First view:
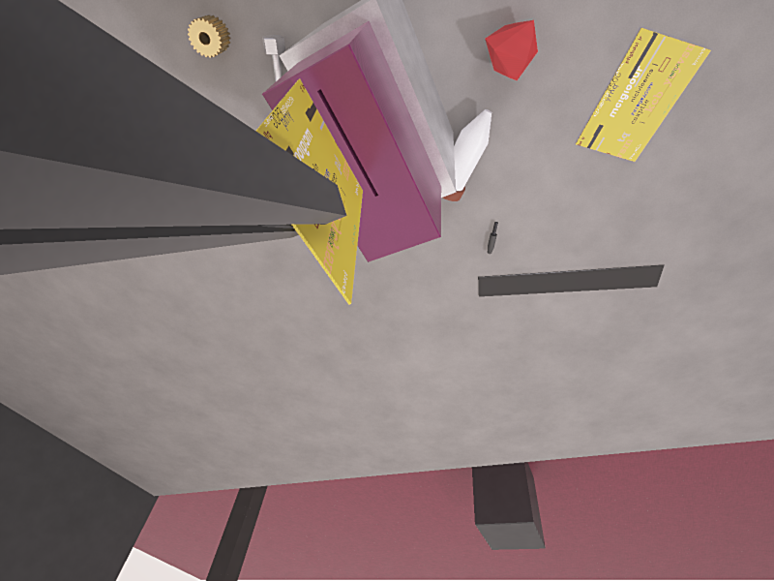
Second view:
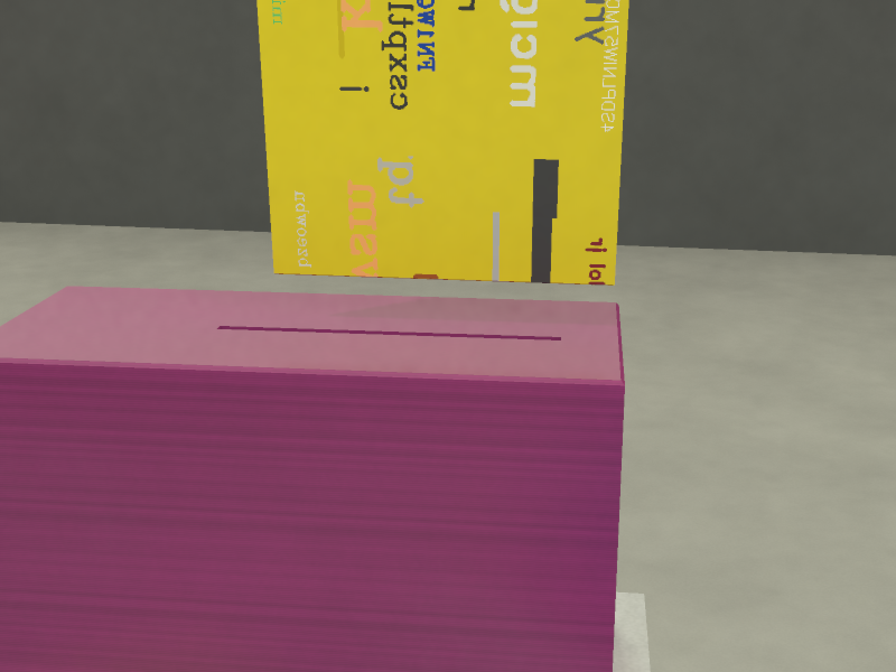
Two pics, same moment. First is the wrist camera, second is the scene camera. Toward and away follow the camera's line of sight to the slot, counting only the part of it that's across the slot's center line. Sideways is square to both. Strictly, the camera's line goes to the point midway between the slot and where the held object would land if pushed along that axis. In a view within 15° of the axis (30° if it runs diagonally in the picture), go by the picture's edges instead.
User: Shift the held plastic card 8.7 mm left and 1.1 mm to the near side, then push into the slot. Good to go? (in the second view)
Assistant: No. Tilt the held plastic card's rear end 7 degrees to the far side, pivoting on its tip. Then make that move, and push it straight in.
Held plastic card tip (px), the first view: (333, 139)
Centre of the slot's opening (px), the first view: (350, 147)
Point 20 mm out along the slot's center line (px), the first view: (342, 165)
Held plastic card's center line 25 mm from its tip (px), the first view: (326, 159)
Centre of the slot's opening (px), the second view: (387, 333)
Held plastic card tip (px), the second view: (442, 279)
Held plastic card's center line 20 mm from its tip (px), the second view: (441, 155)
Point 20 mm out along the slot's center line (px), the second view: (385, 208)
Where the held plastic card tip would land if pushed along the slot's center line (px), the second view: (442, 330)
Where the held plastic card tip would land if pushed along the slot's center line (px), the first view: (336, 132)
